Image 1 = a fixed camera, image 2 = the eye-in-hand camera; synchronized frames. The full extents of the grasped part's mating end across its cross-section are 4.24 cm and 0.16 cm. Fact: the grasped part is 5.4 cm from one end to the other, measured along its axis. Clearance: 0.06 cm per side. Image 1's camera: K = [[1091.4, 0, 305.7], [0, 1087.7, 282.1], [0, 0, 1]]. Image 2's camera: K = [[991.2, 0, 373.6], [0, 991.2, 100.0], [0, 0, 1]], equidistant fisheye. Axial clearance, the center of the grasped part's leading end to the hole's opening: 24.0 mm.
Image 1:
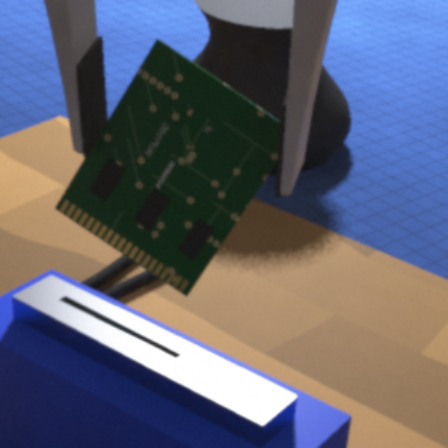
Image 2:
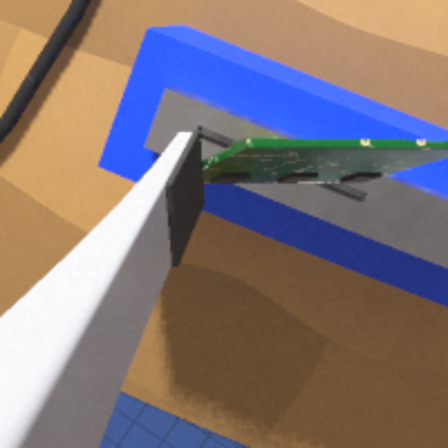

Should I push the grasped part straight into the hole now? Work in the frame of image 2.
Not yet. Tilt the grasped part's tail end 25 degrees left and 15 degrees down in the image, pivoting on its leading end. Roll it 22 degrees clockwise, as seen from its tail end. Then guide it straight in.
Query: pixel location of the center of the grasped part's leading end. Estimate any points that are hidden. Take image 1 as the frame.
x=121, y=252
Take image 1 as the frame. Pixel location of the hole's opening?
x=119, y=326
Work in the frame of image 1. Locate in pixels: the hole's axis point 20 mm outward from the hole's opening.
x=119, y=265
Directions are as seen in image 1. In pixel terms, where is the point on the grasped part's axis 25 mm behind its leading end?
x=169, y=177
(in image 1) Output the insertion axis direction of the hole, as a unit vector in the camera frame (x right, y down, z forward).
[-0.10, 0.84, 0.53]
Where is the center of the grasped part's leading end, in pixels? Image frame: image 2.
x=269, y=179
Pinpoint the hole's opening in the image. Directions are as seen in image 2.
x=280, y=164
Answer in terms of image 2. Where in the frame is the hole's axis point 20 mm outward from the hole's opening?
x=270, y=178
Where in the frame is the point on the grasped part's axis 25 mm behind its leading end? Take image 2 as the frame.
x=309, y=165
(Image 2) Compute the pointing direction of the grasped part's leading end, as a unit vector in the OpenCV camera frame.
[-0.40, 0.19, 0.90]
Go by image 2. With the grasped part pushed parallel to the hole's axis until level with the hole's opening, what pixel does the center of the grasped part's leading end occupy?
x=282, y=163
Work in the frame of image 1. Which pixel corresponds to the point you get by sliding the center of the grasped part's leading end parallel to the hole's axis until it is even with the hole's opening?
x=120, y=325
